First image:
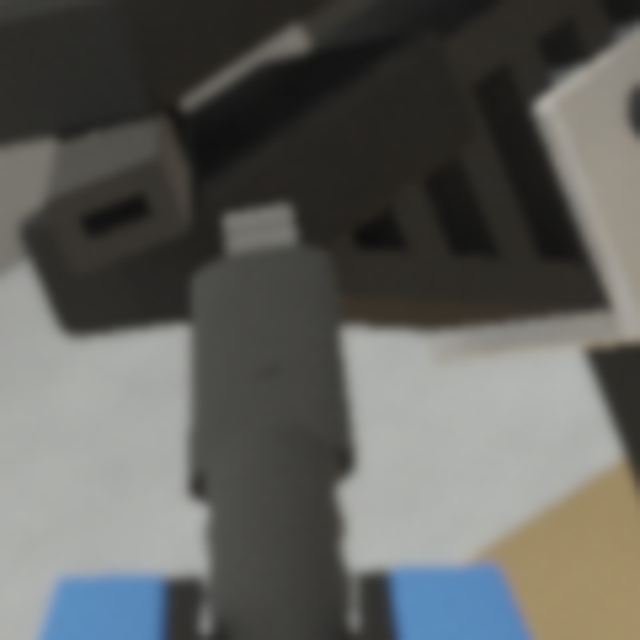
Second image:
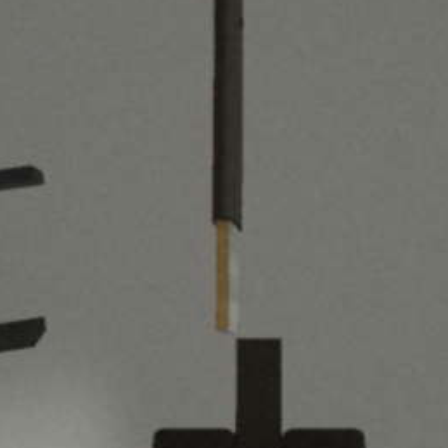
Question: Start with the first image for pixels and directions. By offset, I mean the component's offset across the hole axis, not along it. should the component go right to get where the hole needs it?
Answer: no

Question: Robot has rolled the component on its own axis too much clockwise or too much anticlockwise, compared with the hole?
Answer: clockwise
